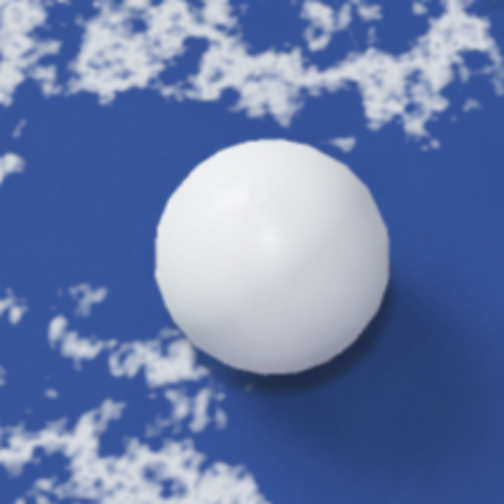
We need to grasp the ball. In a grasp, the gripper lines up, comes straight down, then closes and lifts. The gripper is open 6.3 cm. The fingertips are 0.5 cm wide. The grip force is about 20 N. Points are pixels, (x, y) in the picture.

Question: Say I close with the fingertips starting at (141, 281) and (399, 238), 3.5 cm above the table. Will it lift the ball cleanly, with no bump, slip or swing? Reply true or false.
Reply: true
